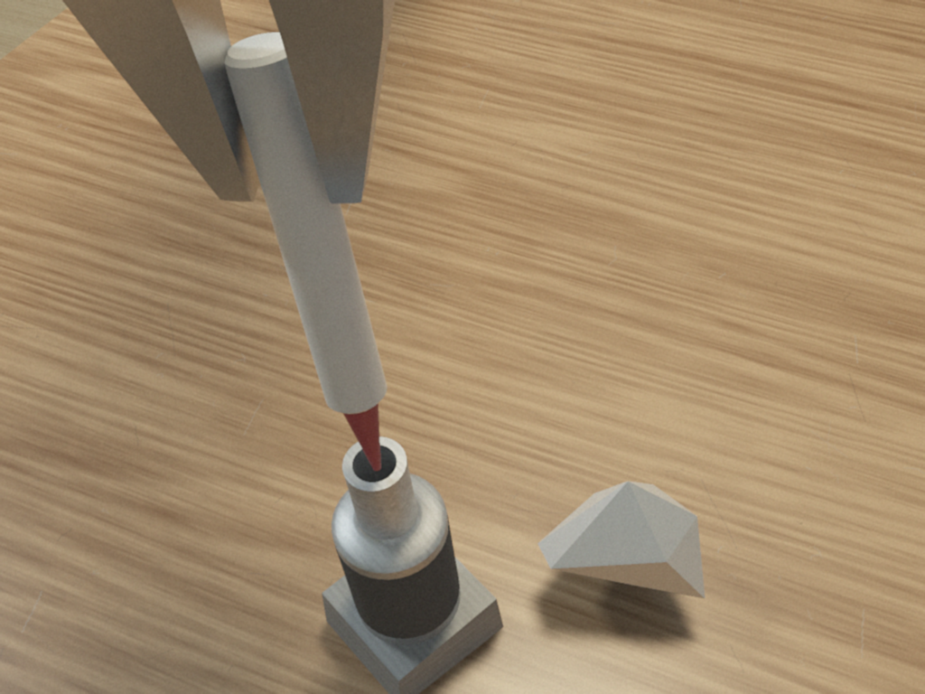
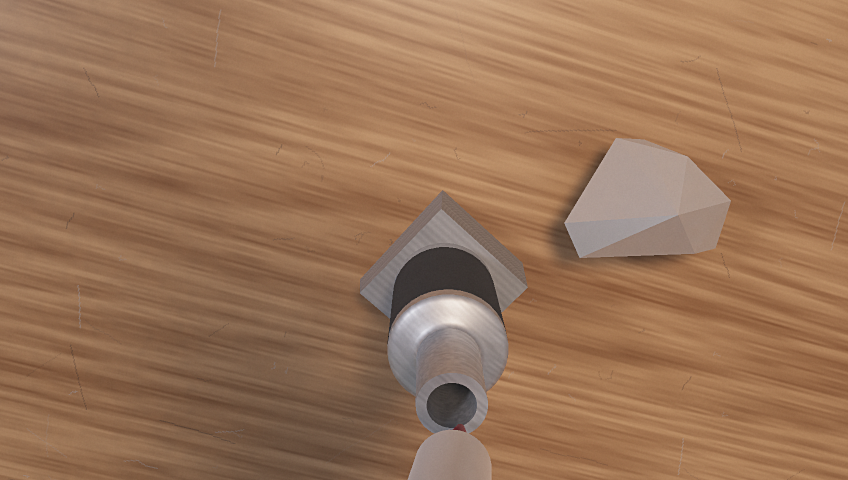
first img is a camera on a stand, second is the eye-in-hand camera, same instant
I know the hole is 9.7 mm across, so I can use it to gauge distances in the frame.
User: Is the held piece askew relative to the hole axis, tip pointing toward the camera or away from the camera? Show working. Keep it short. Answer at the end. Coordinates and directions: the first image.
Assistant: If it were straight, the held piece would be seen about 34° from end-on
It's seen about 49° from end-on
Its rear end leans 49 - 34 = 15° away from the camera, so its tip points toward the camera
Final answer: Toward
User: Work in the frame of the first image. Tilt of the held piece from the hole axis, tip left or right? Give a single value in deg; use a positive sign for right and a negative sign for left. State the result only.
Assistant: 1
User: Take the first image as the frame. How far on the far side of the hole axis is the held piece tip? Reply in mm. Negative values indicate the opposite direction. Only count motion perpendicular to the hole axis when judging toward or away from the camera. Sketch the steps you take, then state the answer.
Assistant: The first image: tip at [377, 468], hole at [374, 463]
The second image: tip at [460, 428], hole at [451, 405]
Let g be the gap along the axis, d the offset away from the first image's camera, and s the offset to the right in the first image
s ≈ 0.3 mm
In the first image it looks -1.1 mm out along the axis: 0.56 g + 0.83 d = -1.1
In the second image it looks 4.2 mm out along the axis: 0.49 g - 0.83 d - 0.25 s = 4.2
Solving: g = 3.0 mm, d = -3.4 mm
Final answer: -3.4
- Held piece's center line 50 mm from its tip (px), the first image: [322, 270]
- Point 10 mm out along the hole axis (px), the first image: [367, 436]
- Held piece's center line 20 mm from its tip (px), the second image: [453, 466]
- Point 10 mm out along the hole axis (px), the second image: [453, 433]
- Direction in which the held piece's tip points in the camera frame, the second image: [0.11, -0.06, 0.99]
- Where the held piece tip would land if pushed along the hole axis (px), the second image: [459, 419]
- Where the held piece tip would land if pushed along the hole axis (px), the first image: [379, 475]
